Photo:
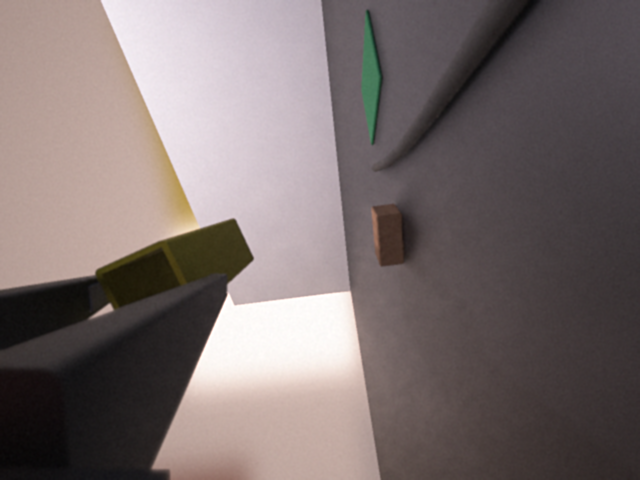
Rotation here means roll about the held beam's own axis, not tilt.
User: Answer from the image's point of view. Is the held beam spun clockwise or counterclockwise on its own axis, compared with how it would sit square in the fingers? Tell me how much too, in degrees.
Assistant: 24.2° counterclockwise
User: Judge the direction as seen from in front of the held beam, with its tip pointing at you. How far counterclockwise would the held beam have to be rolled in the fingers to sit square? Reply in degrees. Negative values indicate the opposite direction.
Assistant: 24.2
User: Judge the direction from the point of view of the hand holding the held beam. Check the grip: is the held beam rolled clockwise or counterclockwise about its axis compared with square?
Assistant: Counterclockwise
